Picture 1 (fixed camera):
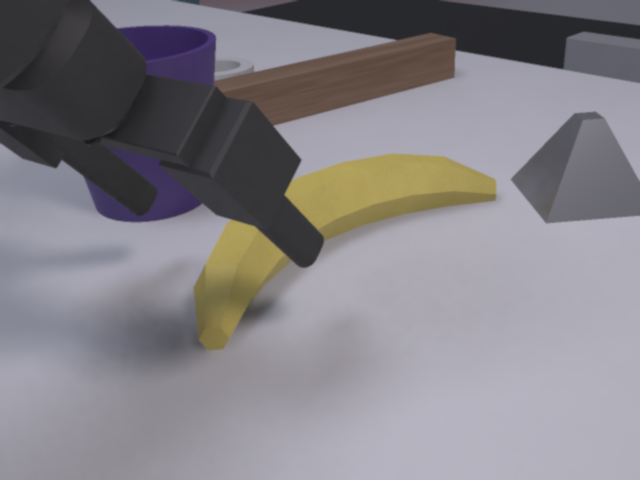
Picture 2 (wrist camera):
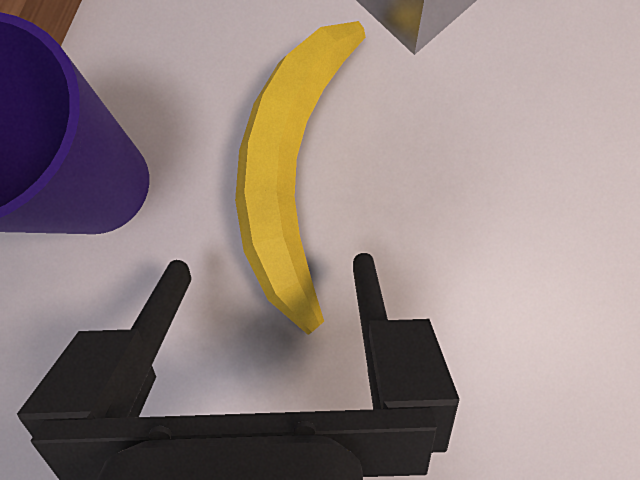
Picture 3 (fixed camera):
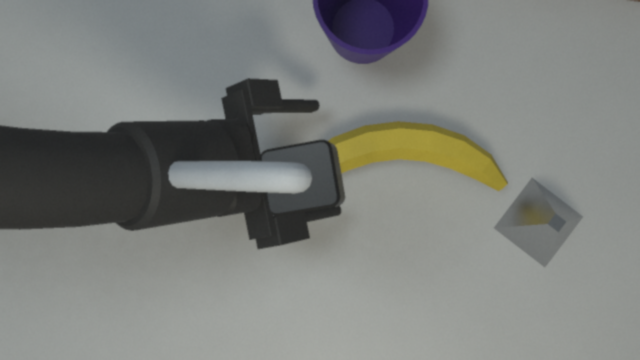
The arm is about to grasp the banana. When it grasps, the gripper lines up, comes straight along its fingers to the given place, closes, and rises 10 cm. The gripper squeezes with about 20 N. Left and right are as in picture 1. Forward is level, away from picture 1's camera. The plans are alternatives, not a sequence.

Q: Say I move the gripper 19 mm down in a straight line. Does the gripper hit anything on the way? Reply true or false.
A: false

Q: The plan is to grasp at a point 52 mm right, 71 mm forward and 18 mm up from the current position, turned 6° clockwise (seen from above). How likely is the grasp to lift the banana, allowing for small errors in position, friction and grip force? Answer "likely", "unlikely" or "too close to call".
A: unlikely

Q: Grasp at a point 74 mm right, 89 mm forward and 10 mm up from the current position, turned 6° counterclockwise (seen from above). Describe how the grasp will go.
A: The fingers miss it, and close on air.

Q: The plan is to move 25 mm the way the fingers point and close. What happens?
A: It's held firmly, and lifts cleanly.

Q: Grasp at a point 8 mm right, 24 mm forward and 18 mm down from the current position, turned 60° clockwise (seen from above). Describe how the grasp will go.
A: A finger hits the cup on the way in.

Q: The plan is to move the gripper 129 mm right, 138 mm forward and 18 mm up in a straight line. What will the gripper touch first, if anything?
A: Nothing
